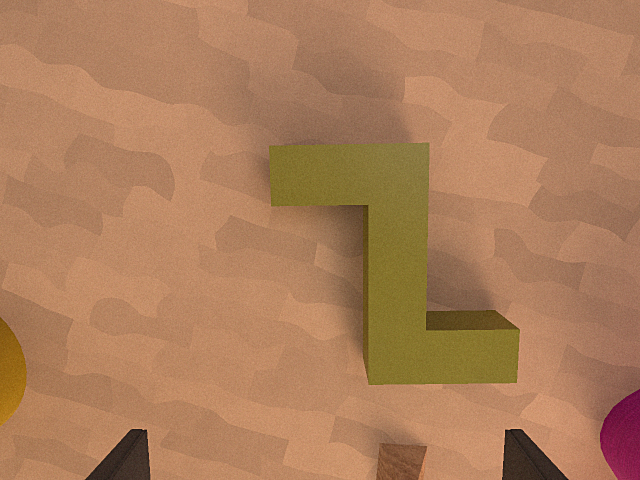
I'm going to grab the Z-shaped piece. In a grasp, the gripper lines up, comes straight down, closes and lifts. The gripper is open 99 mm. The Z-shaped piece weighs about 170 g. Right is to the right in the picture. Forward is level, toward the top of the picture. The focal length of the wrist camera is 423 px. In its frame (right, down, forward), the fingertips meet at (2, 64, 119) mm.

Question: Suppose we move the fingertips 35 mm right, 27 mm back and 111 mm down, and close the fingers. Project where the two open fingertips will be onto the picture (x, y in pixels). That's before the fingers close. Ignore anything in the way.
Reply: (297, 374) and (478, 374)

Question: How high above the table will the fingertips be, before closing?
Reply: 13 mm

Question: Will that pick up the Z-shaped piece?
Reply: No

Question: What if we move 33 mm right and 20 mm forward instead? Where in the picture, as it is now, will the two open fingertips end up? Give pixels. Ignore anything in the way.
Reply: (264, 400) and (627, 399)
